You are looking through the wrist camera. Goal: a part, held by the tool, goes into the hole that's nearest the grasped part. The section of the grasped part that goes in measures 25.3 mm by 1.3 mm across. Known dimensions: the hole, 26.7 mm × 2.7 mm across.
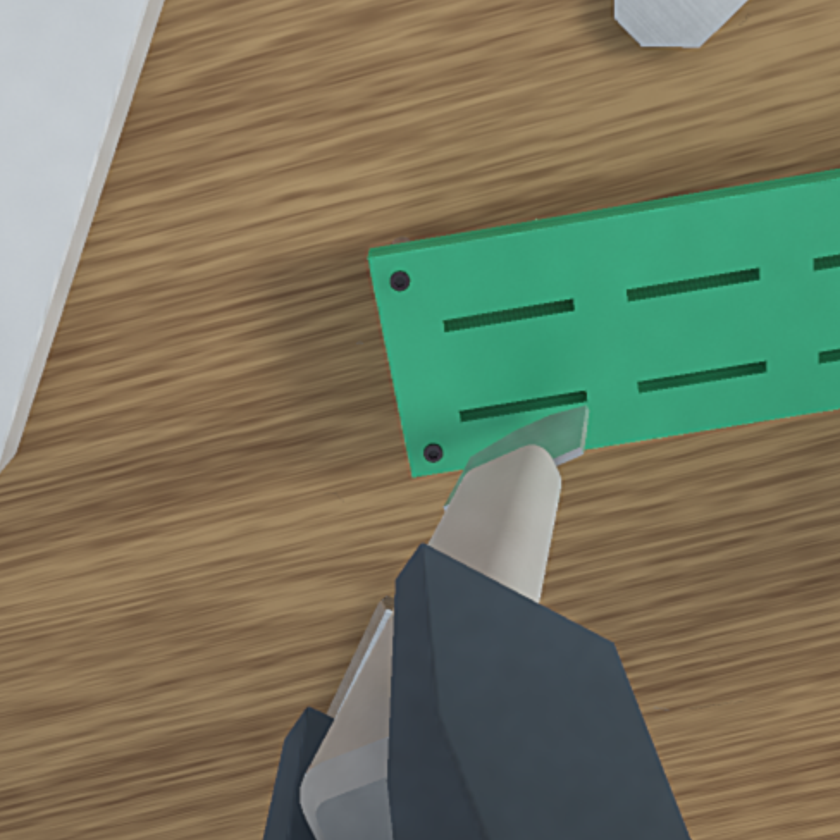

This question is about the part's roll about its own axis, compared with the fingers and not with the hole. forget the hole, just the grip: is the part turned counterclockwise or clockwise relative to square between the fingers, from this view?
clockwise
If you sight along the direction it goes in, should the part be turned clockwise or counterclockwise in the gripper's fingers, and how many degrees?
Counterclockwise, 30 degrees
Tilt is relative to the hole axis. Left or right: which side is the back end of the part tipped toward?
Left
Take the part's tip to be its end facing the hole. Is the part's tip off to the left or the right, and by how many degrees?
The right, 8°
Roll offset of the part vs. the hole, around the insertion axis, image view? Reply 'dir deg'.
ccw 18
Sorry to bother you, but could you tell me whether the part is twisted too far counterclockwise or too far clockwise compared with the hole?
Counterclockwise
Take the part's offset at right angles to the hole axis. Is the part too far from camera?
Yes
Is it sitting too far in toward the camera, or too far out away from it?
Too far out away from it
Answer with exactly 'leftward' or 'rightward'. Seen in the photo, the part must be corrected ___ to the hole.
leftward
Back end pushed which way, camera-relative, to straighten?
Away from the camera.
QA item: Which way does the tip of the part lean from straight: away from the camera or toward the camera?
The tip leans 15° away from the camera.
